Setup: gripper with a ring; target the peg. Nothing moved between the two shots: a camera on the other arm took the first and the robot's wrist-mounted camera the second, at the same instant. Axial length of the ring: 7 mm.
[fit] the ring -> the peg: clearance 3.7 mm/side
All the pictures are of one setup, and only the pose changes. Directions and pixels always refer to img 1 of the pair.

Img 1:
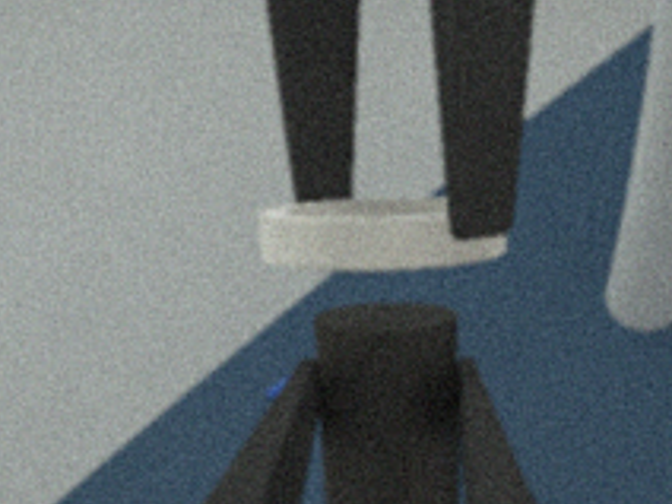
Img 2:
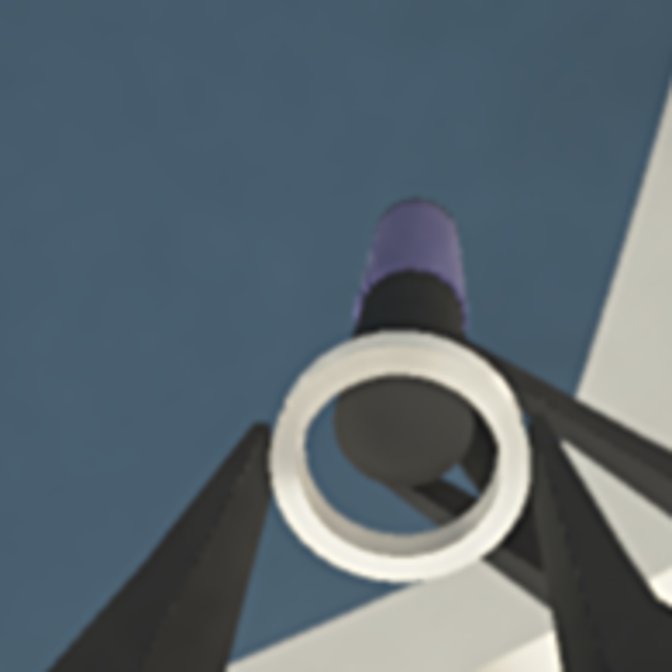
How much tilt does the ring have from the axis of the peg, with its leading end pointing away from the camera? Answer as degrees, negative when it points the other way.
0.0
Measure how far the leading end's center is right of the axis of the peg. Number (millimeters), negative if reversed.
0
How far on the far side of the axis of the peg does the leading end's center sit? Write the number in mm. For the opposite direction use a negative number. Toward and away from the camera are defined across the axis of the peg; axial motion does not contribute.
0
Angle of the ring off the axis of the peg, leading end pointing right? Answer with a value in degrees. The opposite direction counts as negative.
0.0
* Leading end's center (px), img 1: (383, 252)
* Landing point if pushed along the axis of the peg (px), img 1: (385, 315)
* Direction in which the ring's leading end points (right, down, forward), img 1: [0.02, 0.97, 0.22]

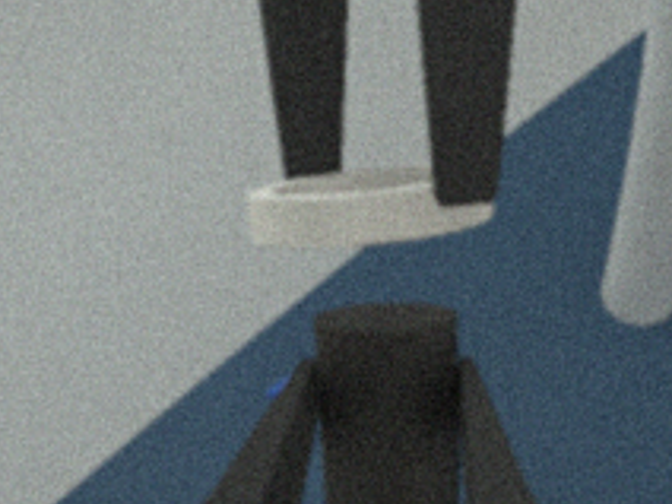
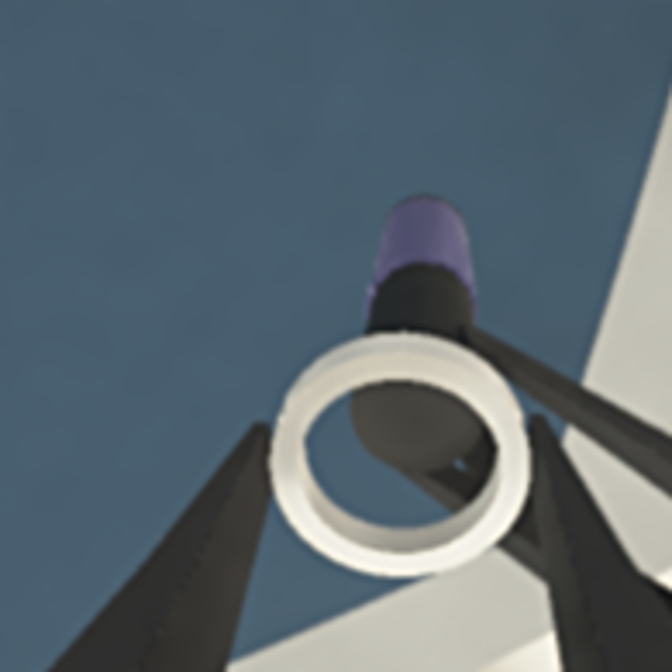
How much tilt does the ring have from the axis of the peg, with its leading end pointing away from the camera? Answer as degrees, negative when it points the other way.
2.9
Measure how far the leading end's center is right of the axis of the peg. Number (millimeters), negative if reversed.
-2
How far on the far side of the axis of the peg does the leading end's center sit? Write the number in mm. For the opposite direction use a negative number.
2
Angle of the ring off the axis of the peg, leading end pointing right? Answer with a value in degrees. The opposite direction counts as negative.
3.9
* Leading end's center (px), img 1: (372, 223)
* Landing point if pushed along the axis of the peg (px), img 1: (375, 313)
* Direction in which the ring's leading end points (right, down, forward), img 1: [0.09, 0.96, 0.27]
